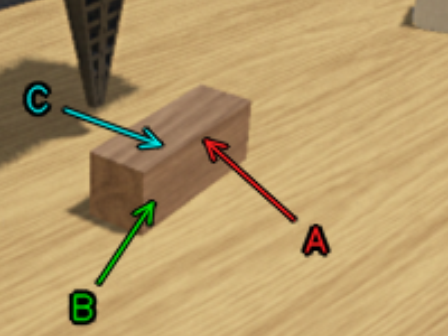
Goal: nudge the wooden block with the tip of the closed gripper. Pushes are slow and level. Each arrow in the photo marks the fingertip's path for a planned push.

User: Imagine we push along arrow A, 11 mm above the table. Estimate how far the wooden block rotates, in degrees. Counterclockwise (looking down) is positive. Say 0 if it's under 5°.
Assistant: 19
